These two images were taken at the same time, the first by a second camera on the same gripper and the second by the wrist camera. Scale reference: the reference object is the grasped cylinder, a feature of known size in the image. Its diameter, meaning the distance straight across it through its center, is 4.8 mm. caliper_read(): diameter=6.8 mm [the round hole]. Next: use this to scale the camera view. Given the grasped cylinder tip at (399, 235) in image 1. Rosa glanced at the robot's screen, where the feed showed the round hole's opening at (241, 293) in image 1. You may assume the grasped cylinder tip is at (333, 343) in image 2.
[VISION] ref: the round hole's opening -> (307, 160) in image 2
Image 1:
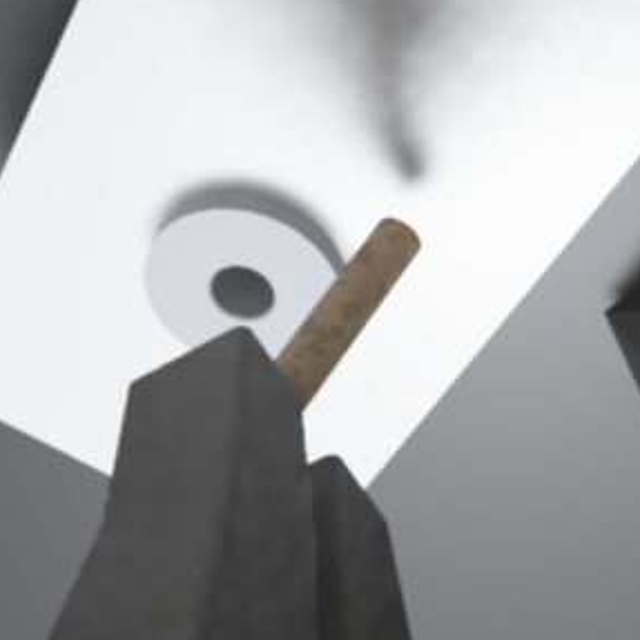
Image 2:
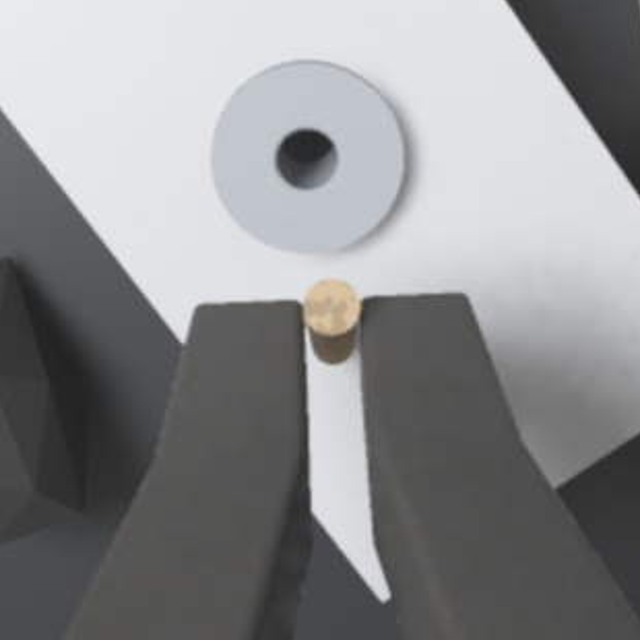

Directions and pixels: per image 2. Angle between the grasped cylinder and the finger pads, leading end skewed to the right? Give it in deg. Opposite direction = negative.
0
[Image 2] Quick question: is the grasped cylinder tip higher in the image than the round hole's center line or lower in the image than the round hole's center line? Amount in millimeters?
20.0 mm lower
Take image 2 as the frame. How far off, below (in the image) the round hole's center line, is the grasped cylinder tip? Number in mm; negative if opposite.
20.0
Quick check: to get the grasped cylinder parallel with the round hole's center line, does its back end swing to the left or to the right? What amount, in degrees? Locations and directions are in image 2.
1° right
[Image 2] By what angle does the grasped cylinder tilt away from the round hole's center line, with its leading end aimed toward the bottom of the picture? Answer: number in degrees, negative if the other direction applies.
23
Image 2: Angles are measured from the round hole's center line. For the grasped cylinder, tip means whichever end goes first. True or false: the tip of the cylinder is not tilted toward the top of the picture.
True
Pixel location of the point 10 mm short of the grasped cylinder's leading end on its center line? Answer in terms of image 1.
(345, 308)
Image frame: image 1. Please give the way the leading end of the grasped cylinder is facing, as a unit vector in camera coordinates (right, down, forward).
[0.53, -0.68, 0.50]
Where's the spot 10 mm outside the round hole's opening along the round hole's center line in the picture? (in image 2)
(307, 178)
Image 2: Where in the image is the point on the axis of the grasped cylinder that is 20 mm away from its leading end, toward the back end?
(332, 325)
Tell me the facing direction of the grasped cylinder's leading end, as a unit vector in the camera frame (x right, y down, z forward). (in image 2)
[0.01, 0.18, 0.98]
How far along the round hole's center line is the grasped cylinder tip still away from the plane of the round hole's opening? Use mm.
2.6 mm
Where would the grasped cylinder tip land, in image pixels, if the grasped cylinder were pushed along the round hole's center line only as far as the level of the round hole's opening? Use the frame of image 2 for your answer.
(332, 336)
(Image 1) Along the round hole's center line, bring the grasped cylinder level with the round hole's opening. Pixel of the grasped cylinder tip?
(404, 219)
